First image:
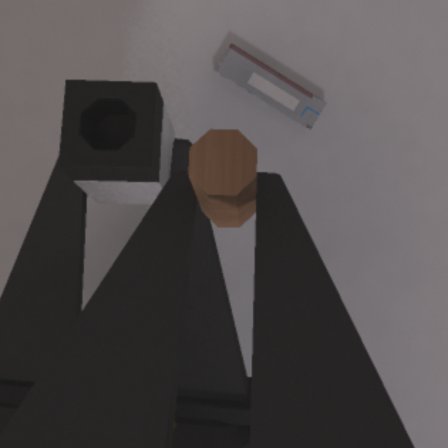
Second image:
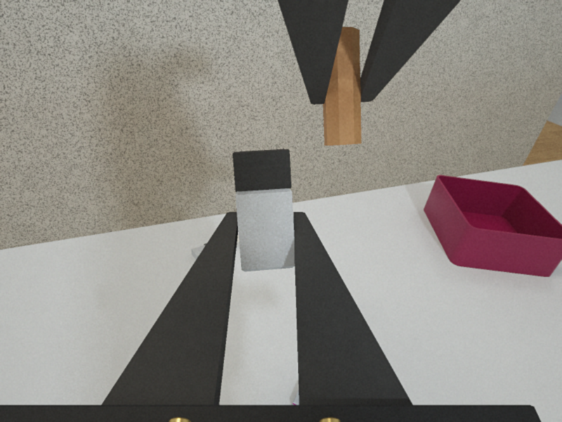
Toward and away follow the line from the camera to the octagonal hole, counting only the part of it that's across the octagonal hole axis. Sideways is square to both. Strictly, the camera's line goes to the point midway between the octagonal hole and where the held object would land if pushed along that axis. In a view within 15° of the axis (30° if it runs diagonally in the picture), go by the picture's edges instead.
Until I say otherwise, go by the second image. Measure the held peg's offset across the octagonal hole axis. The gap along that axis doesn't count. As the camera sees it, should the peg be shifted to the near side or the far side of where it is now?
the far side
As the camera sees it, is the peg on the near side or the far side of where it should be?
the near side
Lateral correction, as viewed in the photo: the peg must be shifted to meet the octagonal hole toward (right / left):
Left
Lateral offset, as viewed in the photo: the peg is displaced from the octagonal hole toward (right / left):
Right
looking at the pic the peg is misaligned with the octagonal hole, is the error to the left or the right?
to the right
